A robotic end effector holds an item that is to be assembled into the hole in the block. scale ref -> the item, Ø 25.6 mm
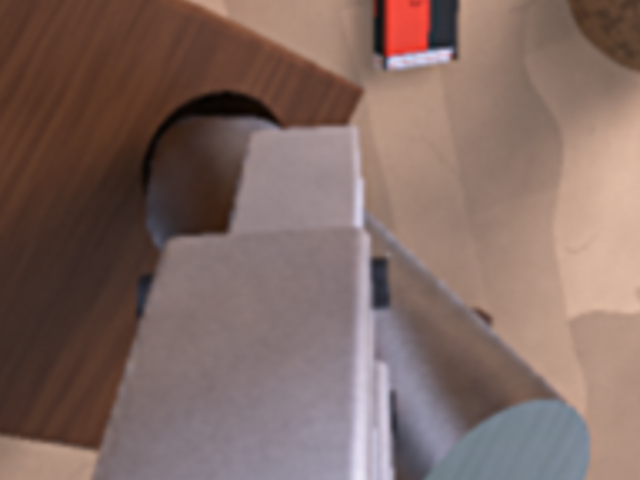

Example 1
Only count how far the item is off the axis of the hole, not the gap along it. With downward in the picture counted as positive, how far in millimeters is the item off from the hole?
-3.7 mm

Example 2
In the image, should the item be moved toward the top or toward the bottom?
Bottom

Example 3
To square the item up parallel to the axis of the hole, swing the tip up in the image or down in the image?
Down

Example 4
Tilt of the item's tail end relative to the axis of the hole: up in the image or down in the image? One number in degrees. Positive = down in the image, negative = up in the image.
8

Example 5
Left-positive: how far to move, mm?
-4.7 mm

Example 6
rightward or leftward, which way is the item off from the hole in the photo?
leftward
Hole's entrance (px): (216, 163)
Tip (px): (190, 151)
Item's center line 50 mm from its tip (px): (331, 313)
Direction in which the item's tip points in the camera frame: [-0.58, -0.33, 0.75]
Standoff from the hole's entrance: 1.0 mm
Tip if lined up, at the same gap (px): (218, 165)
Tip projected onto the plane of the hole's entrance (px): (188, 149)
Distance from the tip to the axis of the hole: 5.9 mm
